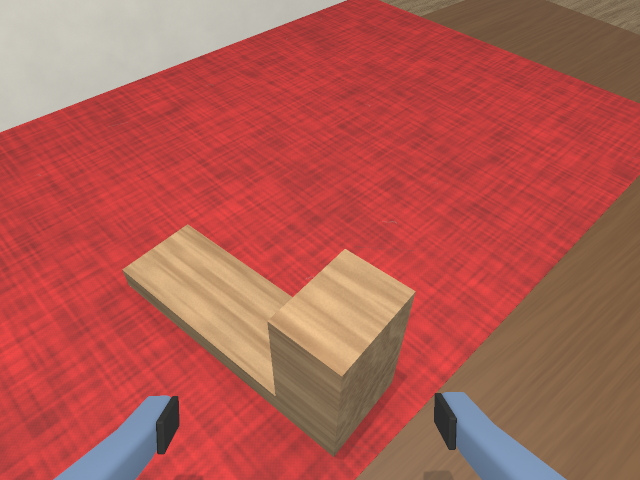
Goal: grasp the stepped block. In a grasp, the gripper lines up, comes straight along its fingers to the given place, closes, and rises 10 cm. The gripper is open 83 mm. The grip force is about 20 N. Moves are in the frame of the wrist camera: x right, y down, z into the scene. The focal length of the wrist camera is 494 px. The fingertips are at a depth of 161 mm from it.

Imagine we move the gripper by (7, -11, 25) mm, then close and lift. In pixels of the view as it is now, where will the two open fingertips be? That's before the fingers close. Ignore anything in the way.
(218, 357) and (437, 355)

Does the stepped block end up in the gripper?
No.

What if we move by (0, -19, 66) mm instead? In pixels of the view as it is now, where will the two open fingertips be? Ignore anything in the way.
(220, 319) and (400, 317)

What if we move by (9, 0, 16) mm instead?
(218, 395) and (449, 393)
